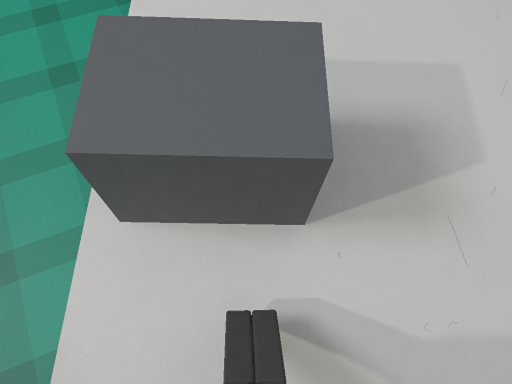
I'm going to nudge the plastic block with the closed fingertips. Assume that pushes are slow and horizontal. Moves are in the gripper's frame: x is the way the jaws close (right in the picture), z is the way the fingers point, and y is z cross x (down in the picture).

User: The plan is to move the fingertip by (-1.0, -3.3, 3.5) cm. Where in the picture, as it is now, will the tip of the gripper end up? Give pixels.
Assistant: (222, 189)

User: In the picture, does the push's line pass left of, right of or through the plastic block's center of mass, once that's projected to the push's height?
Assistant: Through it

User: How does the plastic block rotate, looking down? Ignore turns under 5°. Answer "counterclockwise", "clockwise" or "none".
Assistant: none
